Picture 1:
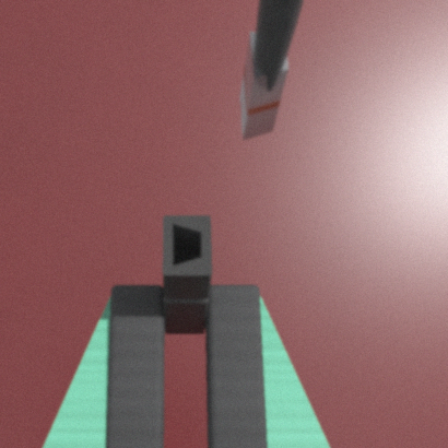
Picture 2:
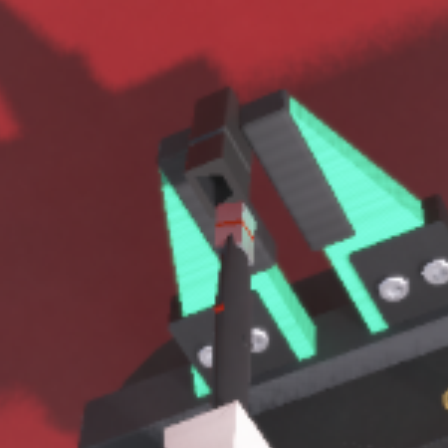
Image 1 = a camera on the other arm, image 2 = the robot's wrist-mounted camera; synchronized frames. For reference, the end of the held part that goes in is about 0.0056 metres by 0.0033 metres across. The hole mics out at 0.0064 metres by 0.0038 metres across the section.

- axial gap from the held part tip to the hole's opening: 18.8 mm
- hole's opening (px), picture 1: (187, 244)
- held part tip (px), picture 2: (238, 215)
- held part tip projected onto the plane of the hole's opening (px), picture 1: (239, 211)
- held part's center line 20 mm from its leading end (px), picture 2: (233, 309)
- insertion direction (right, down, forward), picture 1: [0.00, 0.40, 0.92]
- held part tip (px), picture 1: (256, 119)
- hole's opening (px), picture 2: (216, 188)
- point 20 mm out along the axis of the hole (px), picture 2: (207, 266)
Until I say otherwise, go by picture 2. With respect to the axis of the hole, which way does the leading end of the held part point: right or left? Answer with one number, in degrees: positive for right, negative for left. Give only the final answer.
-1
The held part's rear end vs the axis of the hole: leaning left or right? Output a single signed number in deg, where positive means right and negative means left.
1
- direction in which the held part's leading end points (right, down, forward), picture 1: [0.00, 0.37, 0.93]
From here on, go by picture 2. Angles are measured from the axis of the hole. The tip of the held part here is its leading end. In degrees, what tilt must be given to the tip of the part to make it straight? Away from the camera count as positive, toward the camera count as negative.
+2°
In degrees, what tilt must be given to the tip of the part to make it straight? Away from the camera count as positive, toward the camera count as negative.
+2°
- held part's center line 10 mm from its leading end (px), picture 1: (270, 51)
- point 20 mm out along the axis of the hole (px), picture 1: (190, 151)
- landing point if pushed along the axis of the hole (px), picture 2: (244, 144)
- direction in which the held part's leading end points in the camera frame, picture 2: [0.01, -0.51, 0.86]
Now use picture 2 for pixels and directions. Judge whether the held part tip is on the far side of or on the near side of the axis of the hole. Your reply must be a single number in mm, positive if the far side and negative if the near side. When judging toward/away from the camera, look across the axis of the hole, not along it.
-8.1
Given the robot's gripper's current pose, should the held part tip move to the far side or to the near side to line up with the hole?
far side
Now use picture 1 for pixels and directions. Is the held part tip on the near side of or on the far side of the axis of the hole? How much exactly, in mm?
far side, 5.9 mm
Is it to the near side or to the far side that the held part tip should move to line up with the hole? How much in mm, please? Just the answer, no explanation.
near side, 5.9 mm
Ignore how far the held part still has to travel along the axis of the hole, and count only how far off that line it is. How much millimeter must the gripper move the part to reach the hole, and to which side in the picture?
6.4 mm to the left
